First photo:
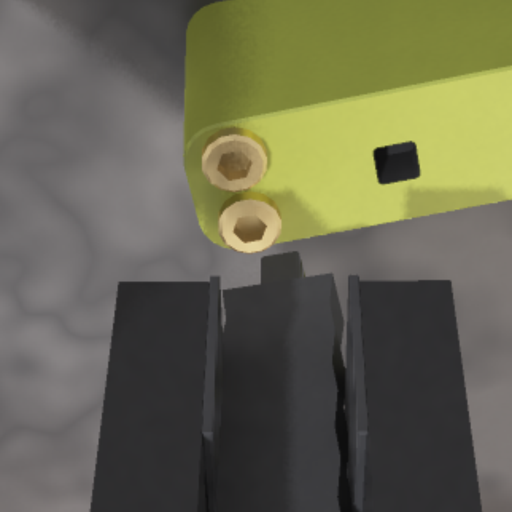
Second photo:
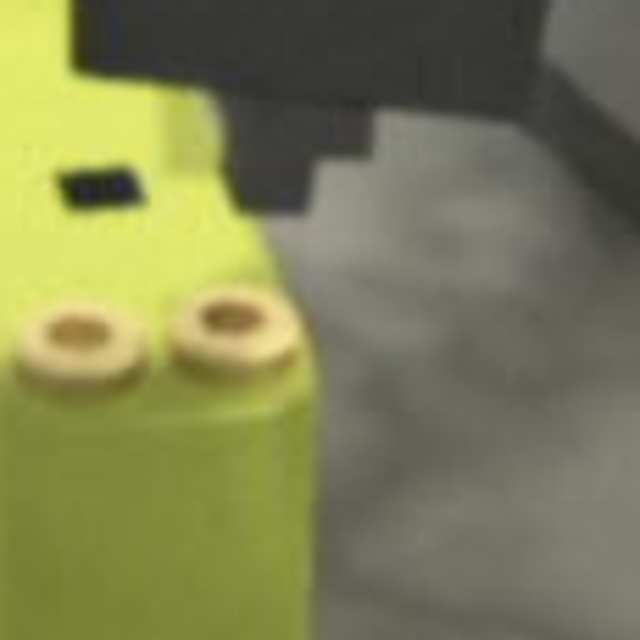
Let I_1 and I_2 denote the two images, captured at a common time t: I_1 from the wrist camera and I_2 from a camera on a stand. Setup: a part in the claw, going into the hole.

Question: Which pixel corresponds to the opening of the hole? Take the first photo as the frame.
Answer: [396, 163]
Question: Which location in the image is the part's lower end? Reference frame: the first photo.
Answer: [283, 267]
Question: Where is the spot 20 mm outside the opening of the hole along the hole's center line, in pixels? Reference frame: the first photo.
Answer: [420, 269]
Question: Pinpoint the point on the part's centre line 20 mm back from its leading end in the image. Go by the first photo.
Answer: [284, 406]
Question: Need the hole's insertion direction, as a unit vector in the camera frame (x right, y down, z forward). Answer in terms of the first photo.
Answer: [-0.03, -0.57, 0.82]
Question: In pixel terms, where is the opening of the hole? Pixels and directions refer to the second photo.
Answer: [100, 189]
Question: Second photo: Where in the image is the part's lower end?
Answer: [262, 195]
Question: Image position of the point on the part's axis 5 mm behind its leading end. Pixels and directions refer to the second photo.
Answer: [276, 114]
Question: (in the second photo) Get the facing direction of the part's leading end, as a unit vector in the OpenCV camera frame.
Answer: [-0.09, 0.84, 0.53]
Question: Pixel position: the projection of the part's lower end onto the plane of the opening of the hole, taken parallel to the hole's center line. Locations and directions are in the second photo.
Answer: [259, 316]
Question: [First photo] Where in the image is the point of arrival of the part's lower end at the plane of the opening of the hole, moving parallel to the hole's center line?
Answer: [280, 229]
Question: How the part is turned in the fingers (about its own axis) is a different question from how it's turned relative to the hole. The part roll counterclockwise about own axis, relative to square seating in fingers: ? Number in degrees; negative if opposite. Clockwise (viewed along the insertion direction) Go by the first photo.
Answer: 11
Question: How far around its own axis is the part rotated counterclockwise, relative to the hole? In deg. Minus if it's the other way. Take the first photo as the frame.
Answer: 1
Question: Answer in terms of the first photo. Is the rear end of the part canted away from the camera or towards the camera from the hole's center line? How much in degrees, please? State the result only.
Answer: 6° away
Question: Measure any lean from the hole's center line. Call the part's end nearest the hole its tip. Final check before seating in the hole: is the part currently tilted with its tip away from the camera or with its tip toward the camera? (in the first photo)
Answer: It is tilted with its tip 6° toward the camera.
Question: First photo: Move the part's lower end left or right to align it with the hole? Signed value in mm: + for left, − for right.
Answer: -13.4
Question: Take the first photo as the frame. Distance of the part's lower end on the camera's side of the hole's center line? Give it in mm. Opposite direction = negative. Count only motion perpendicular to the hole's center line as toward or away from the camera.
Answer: -6.1
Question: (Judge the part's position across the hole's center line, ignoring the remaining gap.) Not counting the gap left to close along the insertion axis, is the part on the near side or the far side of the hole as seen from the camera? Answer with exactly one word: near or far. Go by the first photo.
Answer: far
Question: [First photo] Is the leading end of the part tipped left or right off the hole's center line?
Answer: right
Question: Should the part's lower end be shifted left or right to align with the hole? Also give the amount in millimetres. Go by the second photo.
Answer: 8.4 mm left
